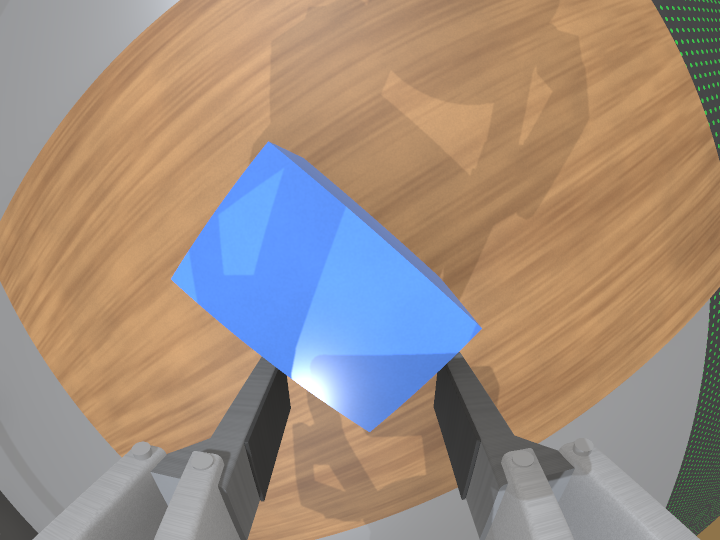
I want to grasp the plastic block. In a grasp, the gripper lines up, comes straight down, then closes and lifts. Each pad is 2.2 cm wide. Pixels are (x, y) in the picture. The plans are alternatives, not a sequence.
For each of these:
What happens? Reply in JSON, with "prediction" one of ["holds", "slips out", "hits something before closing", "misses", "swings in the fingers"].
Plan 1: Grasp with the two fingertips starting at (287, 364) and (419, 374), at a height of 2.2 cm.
{"prediction": "slips out"}
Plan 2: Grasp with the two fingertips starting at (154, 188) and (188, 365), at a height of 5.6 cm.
{"prediction": "misses"}
